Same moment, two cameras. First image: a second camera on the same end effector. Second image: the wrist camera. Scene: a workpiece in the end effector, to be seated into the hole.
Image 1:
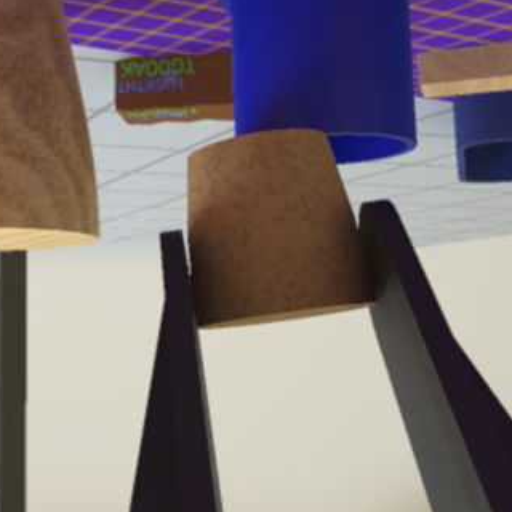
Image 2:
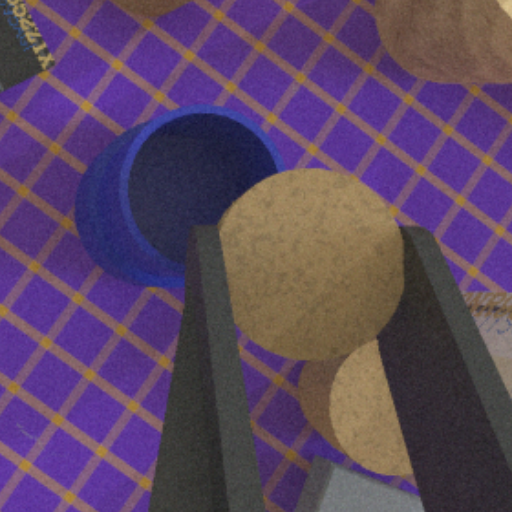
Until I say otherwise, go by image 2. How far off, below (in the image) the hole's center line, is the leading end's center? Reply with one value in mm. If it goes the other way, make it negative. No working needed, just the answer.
13.2
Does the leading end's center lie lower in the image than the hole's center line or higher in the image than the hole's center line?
lower
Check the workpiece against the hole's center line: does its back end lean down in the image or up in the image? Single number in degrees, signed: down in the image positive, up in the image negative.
1
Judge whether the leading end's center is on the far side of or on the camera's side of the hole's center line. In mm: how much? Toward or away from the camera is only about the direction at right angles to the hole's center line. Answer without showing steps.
8.9 mm to the far side
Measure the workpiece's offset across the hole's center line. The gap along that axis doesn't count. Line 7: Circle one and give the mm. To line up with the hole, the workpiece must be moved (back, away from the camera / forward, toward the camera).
Forward, toward the camera, 8.9 mm
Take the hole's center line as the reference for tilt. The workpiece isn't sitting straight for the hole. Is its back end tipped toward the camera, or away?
Toward
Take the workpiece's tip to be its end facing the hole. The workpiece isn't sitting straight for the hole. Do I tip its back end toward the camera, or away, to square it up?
Away
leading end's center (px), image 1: (256, 149)
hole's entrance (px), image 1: (324, 151)
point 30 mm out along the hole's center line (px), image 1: (332, 339)
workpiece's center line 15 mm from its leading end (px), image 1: (272, 246)
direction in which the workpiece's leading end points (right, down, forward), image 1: [-0.13, -0.97, 0.20]
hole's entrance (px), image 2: (205, 190)
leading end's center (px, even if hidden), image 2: (275, 260)
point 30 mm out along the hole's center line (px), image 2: (259, 170)
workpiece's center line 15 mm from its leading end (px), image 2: (294, 262)
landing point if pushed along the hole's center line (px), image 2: (272, 260)
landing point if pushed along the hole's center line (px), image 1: (255, 139)
